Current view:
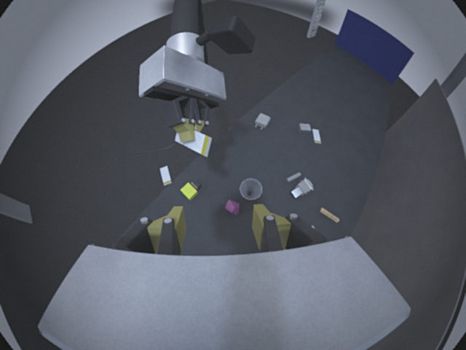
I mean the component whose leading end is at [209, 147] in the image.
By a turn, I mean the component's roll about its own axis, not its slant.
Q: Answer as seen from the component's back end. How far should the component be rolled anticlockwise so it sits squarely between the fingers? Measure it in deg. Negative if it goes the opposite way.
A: 4
